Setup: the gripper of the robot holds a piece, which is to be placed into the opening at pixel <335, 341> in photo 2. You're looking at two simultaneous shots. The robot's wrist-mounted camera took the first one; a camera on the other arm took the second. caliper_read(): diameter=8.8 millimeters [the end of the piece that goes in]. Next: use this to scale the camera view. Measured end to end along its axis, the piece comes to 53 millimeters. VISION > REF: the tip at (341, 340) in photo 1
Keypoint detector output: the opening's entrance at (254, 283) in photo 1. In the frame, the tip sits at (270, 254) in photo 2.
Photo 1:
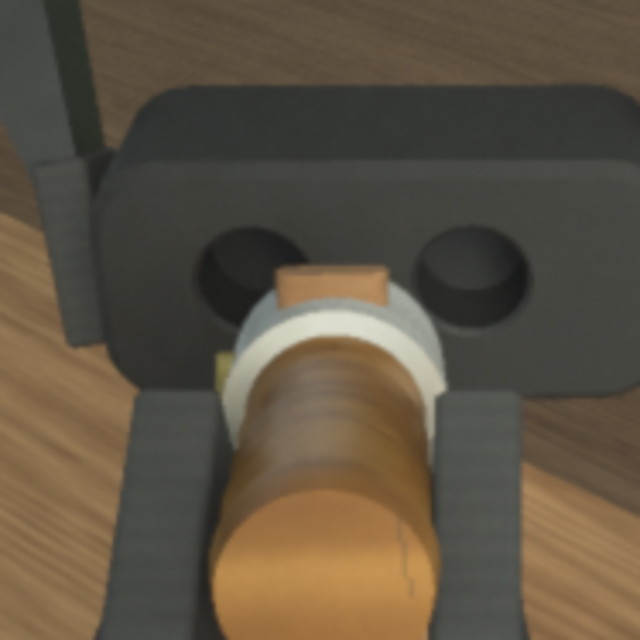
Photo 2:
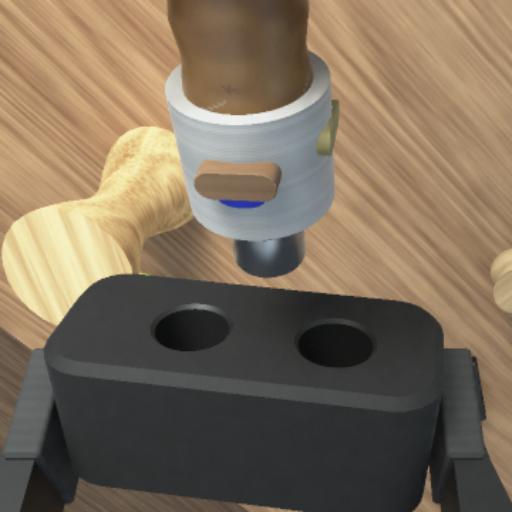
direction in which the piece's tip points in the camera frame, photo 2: [0.04, 0.65, 0.76]
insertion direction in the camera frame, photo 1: [-0.02, -0.52, 0.85]
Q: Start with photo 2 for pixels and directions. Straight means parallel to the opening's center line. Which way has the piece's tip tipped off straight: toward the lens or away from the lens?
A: Away from the lens, by 11.3°.
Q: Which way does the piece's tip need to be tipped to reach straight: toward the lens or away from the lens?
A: Toward the lens, by 11.3°.
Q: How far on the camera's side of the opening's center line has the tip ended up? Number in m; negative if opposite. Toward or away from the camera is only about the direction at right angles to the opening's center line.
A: -0.0006
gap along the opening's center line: 0.0126 m
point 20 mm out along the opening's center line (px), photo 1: (227, 389)
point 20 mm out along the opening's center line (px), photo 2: (344, 202)
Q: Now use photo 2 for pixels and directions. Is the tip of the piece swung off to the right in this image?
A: Yes.
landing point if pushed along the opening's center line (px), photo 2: (271, 337)
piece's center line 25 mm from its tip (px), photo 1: (334, 433)
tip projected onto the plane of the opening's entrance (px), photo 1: (349, 277)
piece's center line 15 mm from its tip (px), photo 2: (256, 146)
